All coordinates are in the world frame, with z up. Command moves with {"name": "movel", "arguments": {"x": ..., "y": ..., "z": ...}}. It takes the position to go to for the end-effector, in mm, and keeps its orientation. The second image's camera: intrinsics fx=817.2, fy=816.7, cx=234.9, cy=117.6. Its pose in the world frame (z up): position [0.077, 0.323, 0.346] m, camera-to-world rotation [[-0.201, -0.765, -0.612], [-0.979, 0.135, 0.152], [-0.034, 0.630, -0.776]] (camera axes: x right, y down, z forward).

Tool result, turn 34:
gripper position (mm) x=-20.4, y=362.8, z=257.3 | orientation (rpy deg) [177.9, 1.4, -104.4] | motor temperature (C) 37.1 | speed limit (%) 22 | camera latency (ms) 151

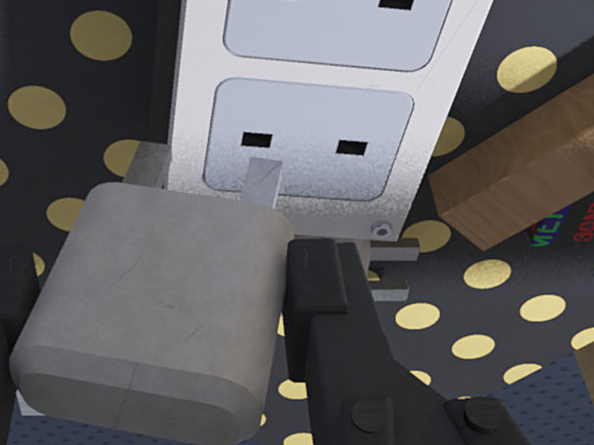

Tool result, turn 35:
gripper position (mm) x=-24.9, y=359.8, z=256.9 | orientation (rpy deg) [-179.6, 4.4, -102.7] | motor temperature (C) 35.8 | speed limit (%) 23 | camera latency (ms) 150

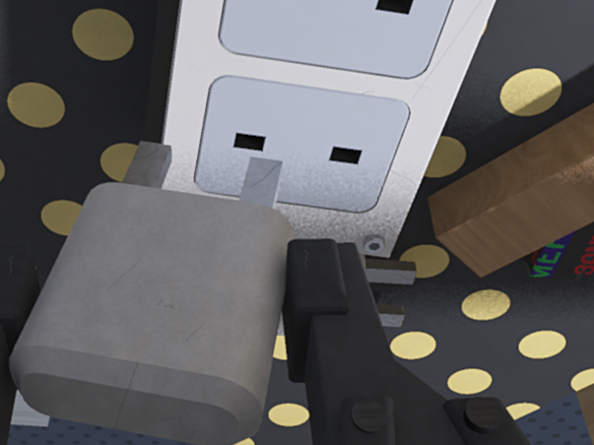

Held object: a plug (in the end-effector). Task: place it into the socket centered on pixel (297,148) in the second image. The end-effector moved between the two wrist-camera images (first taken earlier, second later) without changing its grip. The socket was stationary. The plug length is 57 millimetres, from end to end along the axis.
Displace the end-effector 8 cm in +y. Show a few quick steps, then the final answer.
Now at x=-24.9, y=359.8, z=256.9
Move by x=0.0, y=80.0, z=0.0
x: -24.9 + 0.0 = -24.9
y: 359.8 + 80.0 = 439.8
z: 256.9 + 0.0 = 256.9
Answer: {"name": "movel", "arguments": {"x": -24.9, "y": 439.8, "z": 256.9}}

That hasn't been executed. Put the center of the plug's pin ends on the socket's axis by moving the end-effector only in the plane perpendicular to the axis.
{"name": "movel", "arguments": {"x": -42.5, "y": 344.9, "z": 256.9}}

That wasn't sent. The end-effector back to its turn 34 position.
{"name": "movel", "arguments": {"x": -20.4, "y": 362.8, "z": 257.3}}
